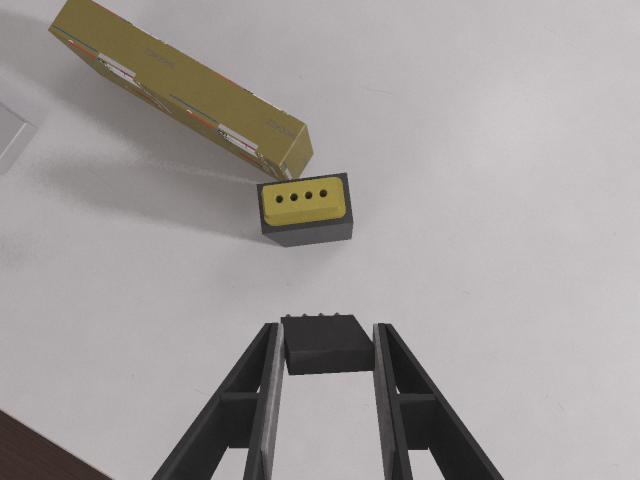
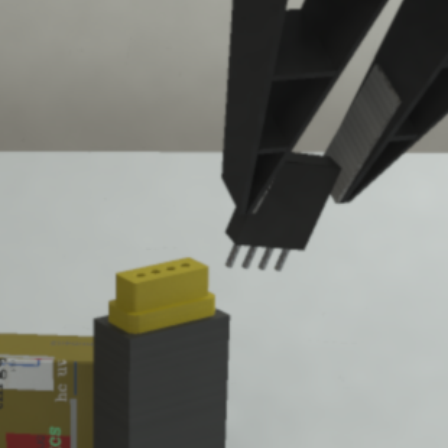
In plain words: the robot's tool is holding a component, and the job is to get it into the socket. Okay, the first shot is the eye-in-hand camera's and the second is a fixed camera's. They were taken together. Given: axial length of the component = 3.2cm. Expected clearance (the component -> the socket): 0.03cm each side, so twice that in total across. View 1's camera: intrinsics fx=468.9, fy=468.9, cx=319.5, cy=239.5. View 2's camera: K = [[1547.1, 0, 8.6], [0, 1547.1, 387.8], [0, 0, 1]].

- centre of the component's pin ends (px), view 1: (312, 316)
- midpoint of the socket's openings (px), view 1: (300, 196)
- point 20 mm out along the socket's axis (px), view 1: (294, 183)
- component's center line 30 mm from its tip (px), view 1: (331, 357)
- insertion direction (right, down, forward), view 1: [0.06, 0.09, 0.99]
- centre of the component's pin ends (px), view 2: (253, 267)
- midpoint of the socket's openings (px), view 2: (162, 269)
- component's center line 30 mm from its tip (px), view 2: (298, 165)
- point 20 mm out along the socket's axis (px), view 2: (163, 201)
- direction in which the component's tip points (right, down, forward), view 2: [-0.29, 0.80, 0.53]
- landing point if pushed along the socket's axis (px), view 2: (251, 312)
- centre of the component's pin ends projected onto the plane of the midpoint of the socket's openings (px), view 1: (315, 313)

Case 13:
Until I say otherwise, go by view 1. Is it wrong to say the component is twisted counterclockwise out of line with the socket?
Yes

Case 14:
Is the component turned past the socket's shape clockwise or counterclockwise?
clockwise

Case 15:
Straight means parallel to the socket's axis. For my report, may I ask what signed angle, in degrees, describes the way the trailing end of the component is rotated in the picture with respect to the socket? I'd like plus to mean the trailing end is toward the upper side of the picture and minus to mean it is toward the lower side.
-16°

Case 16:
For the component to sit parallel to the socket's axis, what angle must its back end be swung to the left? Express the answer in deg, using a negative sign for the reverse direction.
13

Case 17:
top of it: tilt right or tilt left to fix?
left

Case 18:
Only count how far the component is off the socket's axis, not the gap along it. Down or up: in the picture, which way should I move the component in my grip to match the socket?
up

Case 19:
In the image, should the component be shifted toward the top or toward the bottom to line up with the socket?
Toward the top

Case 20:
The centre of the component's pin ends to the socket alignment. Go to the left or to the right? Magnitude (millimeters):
left, 5.0 mm

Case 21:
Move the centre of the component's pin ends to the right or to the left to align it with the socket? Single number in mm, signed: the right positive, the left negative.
-5.0
